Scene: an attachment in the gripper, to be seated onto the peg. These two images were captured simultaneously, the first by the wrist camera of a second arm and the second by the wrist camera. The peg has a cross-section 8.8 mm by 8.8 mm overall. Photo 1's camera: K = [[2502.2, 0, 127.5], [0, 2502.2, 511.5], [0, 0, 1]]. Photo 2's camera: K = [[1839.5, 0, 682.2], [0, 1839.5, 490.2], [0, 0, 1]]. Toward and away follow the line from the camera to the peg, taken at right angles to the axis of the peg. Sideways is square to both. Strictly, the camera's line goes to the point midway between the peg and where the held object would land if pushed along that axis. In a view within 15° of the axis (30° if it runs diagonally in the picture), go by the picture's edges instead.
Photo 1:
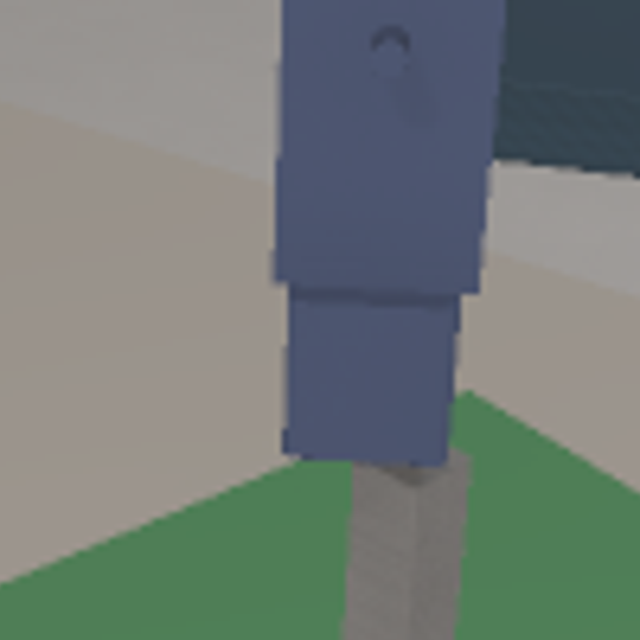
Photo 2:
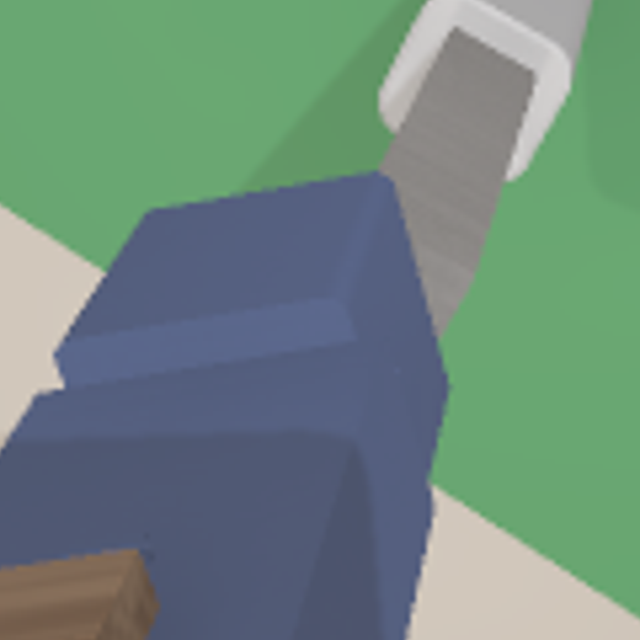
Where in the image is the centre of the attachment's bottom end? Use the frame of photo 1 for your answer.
[366, 417]

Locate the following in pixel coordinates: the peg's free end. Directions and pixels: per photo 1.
[412, 456]

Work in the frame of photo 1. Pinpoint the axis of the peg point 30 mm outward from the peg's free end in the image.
[432, 192]

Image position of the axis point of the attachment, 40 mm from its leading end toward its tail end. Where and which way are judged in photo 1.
[389, 64]

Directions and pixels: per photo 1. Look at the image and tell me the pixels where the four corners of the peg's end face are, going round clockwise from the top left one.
[351, 455], [408, 424], [473, 457], [416, 489]

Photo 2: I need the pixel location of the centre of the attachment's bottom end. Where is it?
[299, 307]

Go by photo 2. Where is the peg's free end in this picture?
[387, 296]

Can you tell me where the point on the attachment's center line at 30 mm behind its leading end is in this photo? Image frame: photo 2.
[194, 560]

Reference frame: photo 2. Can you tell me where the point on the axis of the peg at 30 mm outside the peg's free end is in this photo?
[298, 505]

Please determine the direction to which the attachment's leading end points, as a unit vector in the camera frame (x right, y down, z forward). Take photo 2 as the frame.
[0.00, -0.51, 0.86]

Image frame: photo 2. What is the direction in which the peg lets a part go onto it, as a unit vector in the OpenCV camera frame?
[0.01, -0.46, 0.89]

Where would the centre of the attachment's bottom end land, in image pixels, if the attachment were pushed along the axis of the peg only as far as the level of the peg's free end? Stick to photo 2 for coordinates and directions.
[310, 287]

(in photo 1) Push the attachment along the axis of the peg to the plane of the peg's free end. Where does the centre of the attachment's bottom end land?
[365, 445]

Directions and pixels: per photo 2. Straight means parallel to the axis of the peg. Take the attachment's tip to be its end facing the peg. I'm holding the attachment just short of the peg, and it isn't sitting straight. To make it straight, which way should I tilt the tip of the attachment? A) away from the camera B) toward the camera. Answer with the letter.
A

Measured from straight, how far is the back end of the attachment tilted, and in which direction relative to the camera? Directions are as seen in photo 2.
3°, away from the camera

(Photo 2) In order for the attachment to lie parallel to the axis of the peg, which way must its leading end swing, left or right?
right

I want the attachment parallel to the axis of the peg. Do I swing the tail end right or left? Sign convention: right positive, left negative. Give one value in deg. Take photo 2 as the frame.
-2

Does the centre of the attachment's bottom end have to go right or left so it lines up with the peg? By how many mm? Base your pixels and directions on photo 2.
right, 4.8 mm

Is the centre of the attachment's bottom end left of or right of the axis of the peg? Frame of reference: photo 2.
left
